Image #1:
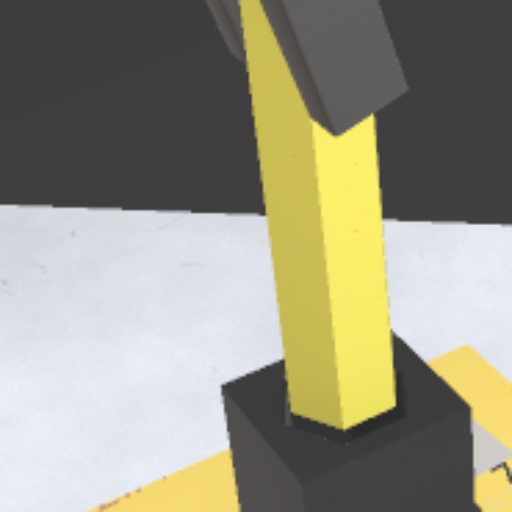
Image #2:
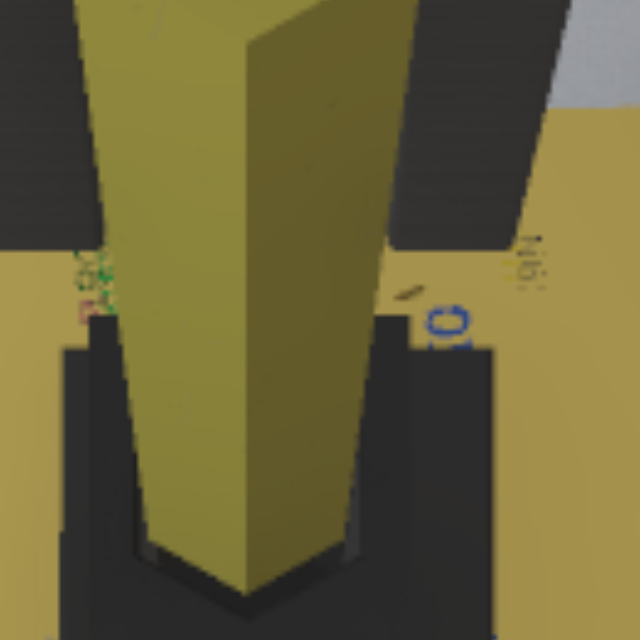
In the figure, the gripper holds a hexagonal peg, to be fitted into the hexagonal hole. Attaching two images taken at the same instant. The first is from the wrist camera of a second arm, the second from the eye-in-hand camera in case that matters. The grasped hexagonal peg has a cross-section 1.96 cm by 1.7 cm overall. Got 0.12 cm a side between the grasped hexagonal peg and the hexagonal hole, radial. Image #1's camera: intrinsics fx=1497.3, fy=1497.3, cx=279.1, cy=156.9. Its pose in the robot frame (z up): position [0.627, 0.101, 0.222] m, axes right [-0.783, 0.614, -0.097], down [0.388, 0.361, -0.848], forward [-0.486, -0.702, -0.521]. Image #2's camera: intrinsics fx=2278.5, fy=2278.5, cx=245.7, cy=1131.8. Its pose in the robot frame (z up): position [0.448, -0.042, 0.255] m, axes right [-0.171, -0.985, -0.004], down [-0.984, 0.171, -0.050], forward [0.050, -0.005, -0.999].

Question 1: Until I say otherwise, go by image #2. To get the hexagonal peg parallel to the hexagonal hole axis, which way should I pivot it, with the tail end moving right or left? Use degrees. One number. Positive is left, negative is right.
0
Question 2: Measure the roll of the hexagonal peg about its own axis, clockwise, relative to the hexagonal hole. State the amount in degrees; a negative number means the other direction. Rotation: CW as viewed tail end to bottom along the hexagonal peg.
0
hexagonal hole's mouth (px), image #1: (343, 395)
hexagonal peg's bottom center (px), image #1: (343, 389)
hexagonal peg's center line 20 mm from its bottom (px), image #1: (333, 292)
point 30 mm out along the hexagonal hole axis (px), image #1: (328, 247)
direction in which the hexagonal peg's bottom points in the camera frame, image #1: [0.10, 0.85, 0.52]
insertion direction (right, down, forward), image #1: [0.10, 0.85, 0.52]
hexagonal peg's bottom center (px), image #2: (246, 483)
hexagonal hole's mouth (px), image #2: (249, 490)
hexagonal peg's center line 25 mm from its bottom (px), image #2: (246, 373)
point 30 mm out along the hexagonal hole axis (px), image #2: (248, 357)
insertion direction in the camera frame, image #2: [0.00, 0.05, 1.00]
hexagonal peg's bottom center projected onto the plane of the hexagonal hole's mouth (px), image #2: (246, 489)
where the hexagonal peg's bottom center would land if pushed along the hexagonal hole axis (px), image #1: (343, 396)
